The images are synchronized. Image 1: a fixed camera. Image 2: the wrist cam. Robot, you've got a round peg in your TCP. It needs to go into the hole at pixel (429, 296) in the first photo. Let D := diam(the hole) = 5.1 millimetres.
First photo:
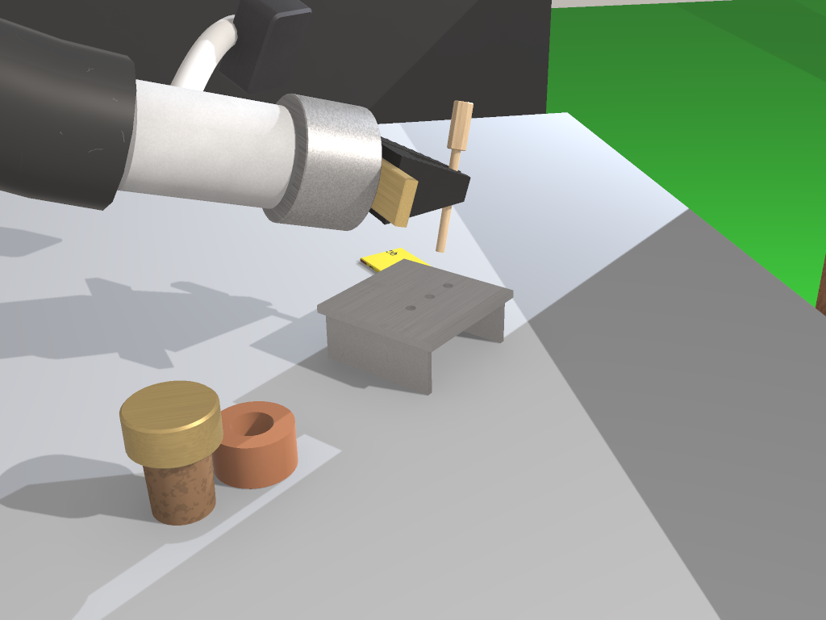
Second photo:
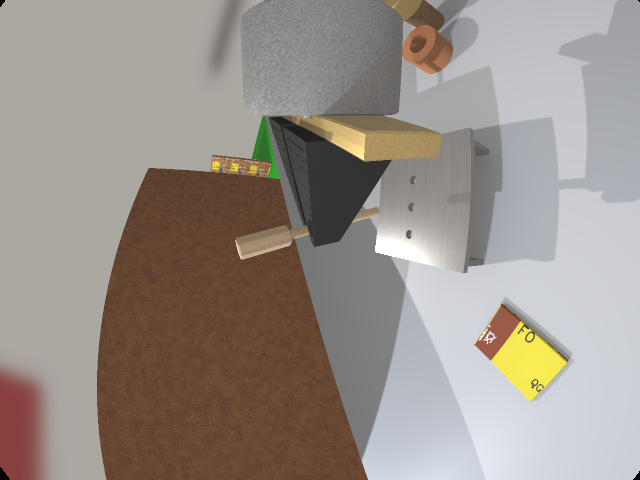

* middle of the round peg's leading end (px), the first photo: (439, 251)
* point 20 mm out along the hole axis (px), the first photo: (429, 258)
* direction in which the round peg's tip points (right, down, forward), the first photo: [-0.15, 0.97, 0.20]
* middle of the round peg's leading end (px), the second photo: (376, 211)
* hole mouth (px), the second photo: (411, 207)
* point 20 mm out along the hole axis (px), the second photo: (384, 202)
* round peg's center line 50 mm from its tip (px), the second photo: (286, 235)
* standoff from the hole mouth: 0.023 m
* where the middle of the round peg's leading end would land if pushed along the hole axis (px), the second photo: (407, 215)
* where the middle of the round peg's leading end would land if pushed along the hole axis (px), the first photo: (439, 294)
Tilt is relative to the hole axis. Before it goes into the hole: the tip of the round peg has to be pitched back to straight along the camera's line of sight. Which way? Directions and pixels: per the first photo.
Away from the lens
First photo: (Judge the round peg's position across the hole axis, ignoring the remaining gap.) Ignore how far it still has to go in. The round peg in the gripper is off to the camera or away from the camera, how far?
Away from the camera, 2 mm.
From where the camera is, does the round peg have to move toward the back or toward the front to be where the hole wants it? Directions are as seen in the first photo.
front
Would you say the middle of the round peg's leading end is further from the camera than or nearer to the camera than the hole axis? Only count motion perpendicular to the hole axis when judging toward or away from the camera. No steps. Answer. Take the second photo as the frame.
further
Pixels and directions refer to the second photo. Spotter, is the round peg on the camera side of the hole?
No
